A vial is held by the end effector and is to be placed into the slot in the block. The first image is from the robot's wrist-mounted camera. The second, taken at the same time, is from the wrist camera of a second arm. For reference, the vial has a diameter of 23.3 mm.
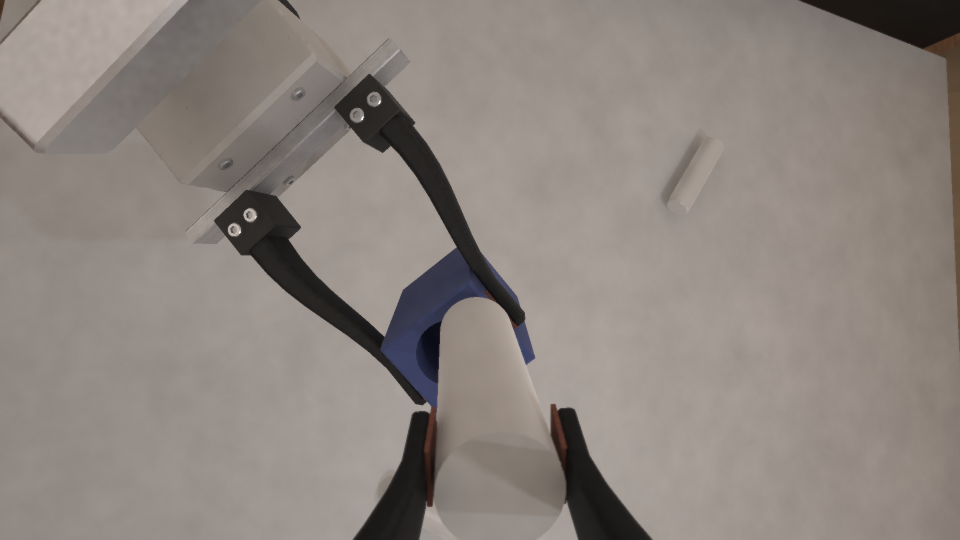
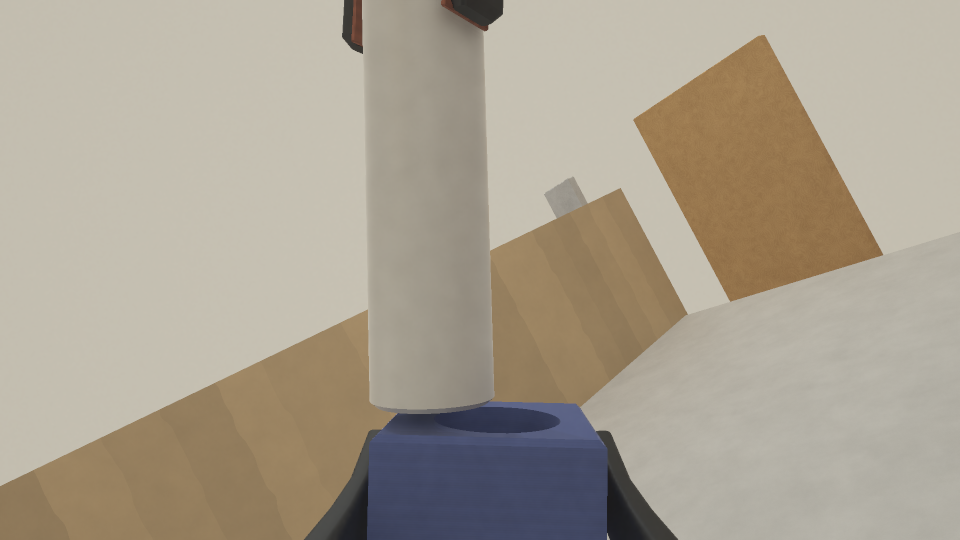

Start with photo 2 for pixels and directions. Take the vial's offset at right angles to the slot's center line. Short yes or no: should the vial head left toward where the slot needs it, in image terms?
No
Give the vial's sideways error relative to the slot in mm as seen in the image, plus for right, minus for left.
-12 mm
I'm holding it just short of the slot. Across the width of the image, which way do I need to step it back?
To the right.
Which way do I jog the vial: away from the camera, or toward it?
away
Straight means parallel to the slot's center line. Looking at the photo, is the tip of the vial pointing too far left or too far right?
It's pointing too far right.
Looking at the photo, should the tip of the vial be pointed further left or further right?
It should be pointed further left.
